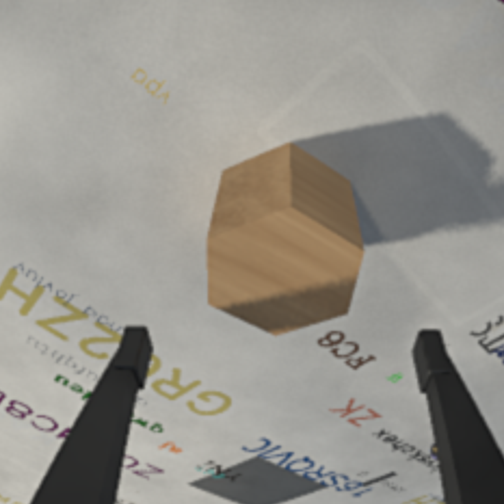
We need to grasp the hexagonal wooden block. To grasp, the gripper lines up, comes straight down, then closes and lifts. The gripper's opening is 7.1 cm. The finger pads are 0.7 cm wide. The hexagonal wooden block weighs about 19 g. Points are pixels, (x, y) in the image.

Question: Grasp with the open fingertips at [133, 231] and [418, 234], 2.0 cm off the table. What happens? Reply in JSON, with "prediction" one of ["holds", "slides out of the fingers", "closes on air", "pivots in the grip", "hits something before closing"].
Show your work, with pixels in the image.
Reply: Way in: clear.
The fingers overlap it by 1.1 cm from their tips.
Width at the pads: 3.4 cm
Once gripped, the pads press on it head-on.
Weight: about 19 g
Center of mass: [282, 238], 0.6 cm horizontally from the middle of where it's gripped
The pads can hold that.
Answer: {"prediction": "holds"}
